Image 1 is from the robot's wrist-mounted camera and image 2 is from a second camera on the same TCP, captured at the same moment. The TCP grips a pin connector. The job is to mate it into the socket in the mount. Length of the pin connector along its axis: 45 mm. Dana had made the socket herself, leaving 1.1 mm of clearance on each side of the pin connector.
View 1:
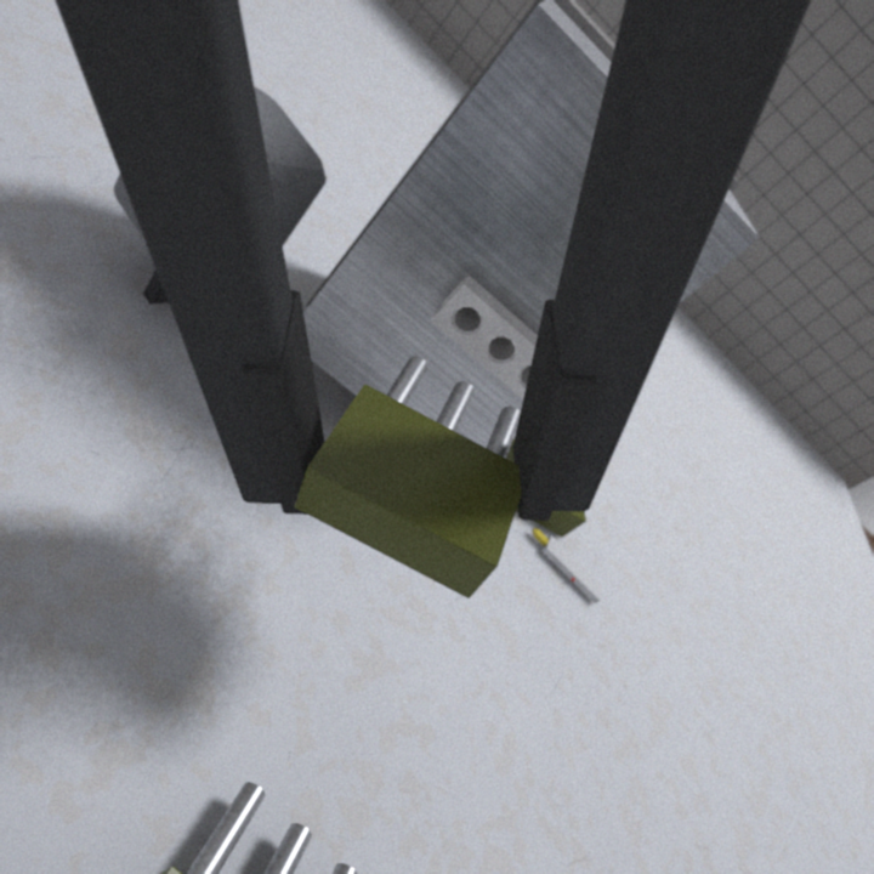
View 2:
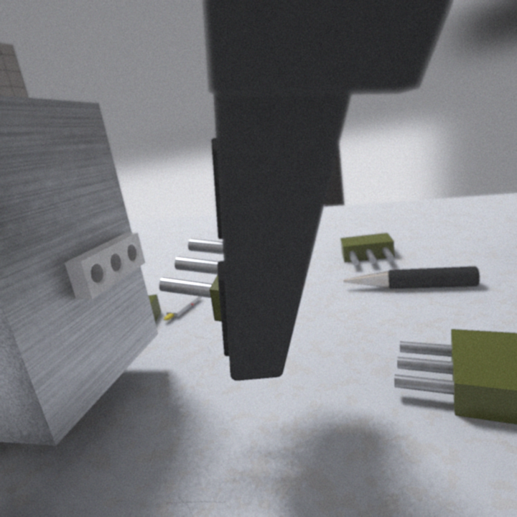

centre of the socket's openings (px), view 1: (501, 349)
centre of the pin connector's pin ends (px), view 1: (464, 389)
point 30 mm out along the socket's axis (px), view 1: (486, 410)
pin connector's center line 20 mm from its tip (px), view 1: (435, 447)
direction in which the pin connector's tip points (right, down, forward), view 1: [0.32, -0.64, 0.70]
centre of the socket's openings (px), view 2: (117, 262)
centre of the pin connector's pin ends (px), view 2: (177, 263)
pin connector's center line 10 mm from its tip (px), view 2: (203, 266)
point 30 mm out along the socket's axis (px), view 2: (187, 256)
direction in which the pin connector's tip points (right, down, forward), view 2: [-0.97, -0.11, 0.23]
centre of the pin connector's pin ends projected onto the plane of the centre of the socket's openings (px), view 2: (107, 268)
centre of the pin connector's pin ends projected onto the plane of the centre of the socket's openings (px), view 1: (481, 333)

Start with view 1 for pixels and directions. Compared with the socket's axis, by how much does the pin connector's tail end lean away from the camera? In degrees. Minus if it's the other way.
8.4

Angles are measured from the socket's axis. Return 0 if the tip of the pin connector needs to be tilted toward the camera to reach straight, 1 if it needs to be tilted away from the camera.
1

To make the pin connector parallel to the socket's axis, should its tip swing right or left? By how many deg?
6.2° left

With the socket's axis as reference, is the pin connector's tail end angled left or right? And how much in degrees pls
6.2° left

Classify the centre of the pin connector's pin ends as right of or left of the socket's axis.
left

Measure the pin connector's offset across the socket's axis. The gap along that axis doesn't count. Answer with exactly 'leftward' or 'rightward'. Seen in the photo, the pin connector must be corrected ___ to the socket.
rightward

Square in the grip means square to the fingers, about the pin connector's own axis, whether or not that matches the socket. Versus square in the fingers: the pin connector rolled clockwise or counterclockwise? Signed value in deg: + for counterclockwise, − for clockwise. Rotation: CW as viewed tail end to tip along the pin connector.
-18.7

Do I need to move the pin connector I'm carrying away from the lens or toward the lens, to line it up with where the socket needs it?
I need to move it away from the lens.

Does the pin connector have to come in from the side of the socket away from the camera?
No

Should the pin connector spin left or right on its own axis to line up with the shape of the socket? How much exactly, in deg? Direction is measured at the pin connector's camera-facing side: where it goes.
16.1° right

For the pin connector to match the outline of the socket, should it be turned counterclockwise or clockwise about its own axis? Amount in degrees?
16.1° clockwise
